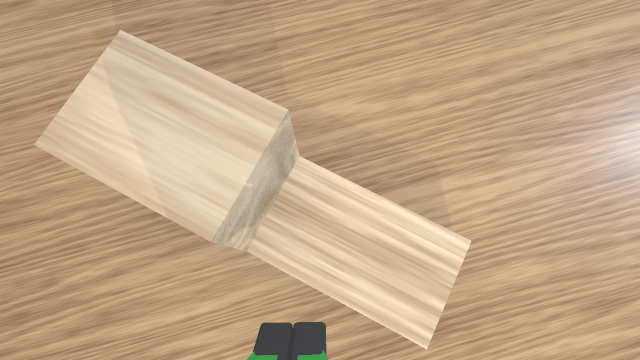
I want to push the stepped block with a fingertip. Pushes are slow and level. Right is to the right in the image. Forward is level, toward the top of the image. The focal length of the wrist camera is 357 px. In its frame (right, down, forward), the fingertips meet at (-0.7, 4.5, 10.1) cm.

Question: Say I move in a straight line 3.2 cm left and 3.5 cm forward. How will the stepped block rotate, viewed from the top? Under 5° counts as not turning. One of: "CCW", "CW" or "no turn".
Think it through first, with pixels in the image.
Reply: The push goes from (293, 337) to (193, 214).
In the image, it goes mostly up.
The center of mass is at (242, 183). Projected to the push's height, it's at (225, 165).
The push's line passes left of the center of mass.
Pushing up, left of the center of mass, turns it clockwise.
Answer: CW
